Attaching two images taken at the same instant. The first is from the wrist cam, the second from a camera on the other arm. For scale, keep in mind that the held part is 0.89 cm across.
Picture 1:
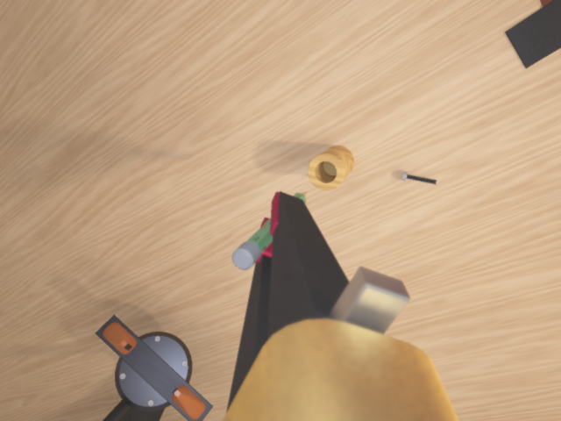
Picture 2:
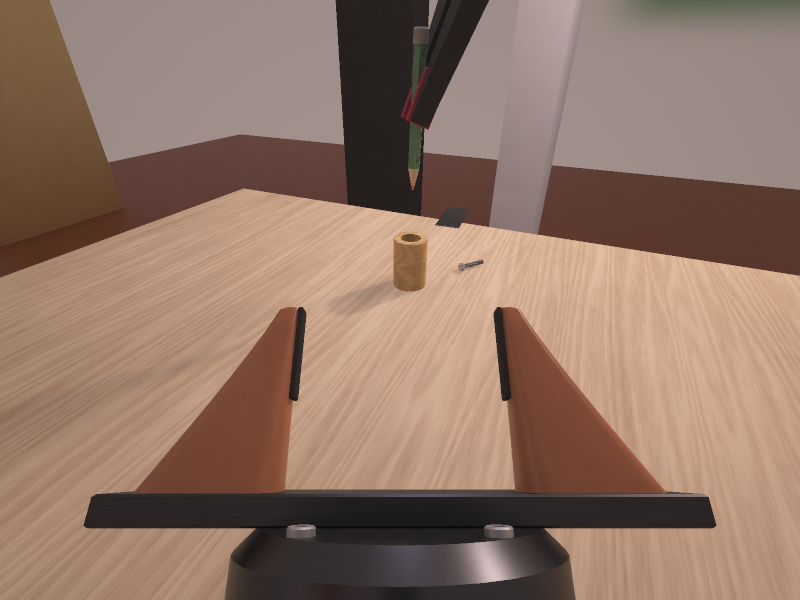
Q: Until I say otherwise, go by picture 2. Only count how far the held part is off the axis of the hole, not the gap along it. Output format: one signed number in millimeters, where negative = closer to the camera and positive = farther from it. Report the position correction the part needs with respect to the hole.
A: 5
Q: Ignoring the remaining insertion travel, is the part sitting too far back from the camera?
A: No.
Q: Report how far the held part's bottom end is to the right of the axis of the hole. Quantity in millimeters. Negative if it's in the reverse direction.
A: 0
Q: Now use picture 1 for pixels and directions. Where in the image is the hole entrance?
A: [325, 172]
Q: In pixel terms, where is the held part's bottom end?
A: [306, 192]
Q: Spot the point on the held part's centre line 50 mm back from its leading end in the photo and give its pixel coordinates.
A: [279, 220]
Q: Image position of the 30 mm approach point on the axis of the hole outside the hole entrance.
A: [314, 182]
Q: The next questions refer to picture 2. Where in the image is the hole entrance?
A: [410, 237]
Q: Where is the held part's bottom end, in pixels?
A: [412, 189]
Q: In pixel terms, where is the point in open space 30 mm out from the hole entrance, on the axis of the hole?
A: [411, 199]
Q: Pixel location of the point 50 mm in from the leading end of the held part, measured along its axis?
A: [416, 111]
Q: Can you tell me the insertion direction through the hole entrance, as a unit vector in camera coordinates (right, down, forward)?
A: [-0.01, 0.85, 0.52]
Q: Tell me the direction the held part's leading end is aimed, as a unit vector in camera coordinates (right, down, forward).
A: [-0.04, 0.85, 0.52]
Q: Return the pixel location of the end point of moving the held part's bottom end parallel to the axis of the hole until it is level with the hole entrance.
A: [411, 240]
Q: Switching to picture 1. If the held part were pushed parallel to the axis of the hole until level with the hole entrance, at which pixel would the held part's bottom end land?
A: [321, 178]
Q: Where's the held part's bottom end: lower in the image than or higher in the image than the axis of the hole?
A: lower
